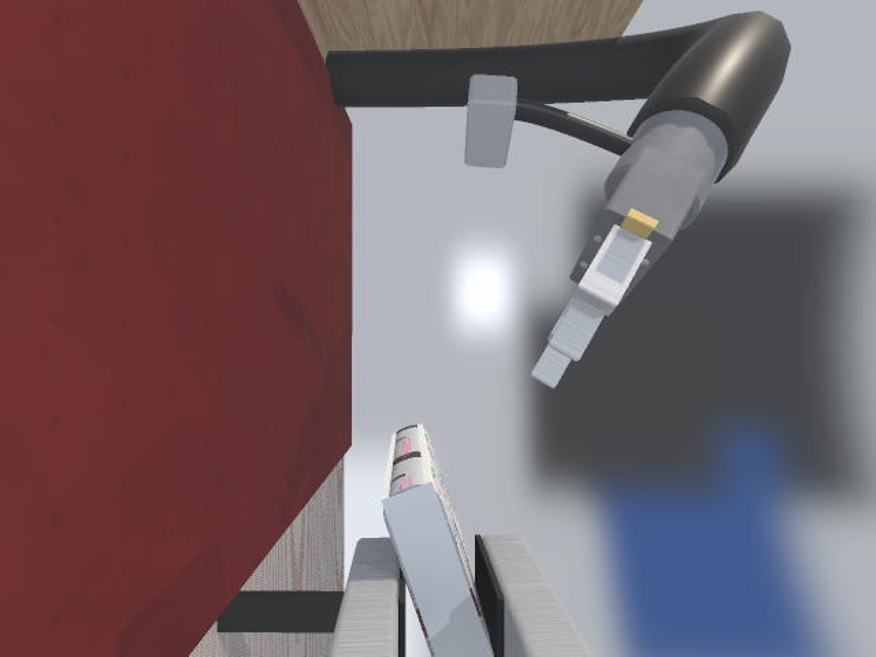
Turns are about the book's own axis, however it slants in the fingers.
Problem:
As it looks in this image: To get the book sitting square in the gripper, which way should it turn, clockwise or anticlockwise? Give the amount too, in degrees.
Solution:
Clockwise, 19 degrees
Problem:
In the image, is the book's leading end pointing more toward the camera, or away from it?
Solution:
Away
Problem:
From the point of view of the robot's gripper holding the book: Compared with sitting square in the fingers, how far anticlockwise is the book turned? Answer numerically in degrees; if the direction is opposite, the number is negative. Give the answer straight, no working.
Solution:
19
